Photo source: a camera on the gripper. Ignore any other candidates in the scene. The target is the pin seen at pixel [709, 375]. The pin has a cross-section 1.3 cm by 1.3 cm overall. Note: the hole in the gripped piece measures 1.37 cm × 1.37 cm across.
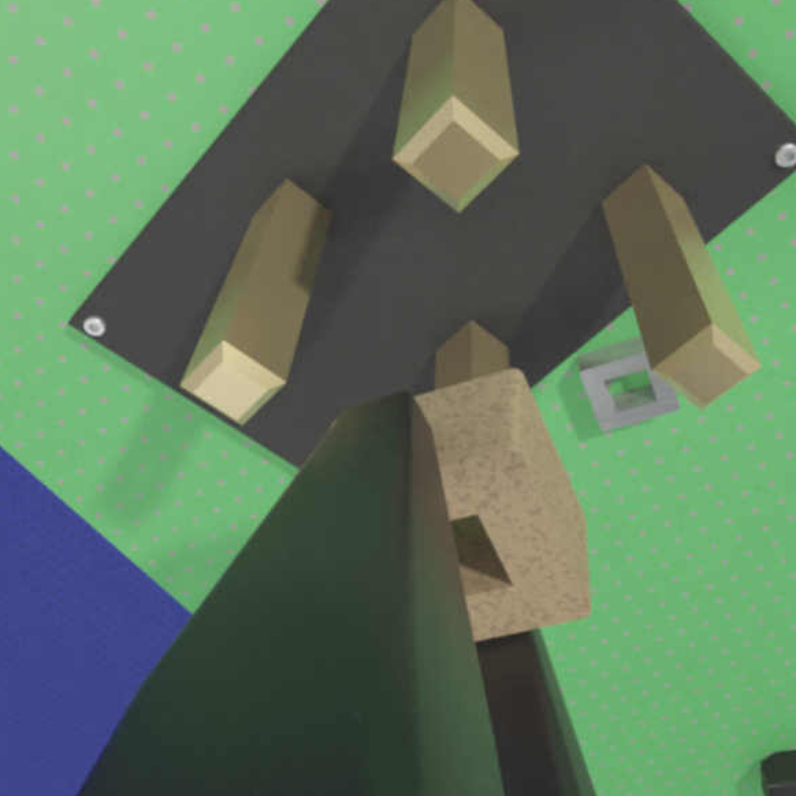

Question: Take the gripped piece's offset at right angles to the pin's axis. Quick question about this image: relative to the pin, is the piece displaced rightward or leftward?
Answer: It's displaced leftward.
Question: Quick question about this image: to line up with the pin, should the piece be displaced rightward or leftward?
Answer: It should be displaced rightward.
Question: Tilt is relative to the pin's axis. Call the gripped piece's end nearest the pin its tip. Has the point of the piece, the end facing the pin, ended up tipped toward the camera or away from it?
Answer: Away from it
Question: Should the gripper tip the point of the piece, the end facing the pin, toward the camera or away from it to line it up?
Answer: Toward the camera
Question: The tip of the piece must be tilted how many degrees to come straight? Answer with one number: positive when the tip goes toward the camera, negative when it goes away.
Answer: +5°
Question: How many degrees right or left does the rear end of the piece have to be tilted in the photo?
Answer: 4° right.
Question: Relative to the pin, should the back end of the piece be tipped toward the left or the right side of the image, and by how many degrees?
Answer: Toward the right side, 4 degrees
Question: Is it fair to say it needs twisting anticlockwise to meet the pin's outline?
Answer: Yes
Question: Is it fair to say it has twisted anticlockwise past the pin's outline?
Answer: No
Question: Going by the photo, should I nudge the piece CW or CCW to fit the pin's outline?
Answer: Nudge it 25° CCW.
